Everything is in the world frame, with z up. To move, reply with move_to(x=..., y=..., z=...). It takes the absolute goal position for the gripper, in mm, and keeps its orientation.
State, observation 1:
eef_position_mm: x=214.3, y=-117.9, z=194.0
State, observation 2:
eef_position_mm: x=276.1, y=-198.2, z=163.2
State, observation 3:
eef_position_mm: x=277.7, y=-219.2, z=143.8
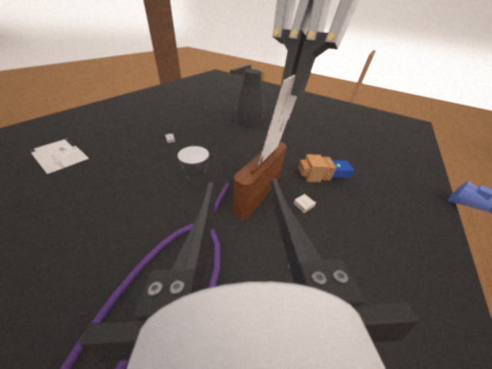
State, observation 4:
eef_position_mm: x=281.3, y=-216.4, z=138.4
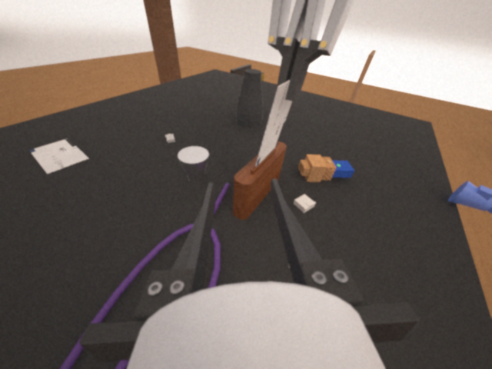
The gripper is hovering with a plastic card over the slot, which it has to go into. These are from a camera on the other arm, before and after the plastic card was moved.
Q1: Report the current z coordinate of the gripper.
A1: 138.4 mm
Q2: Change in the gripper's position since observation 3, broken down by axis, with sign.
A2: x=3.6, y=2.8, z=-5.4
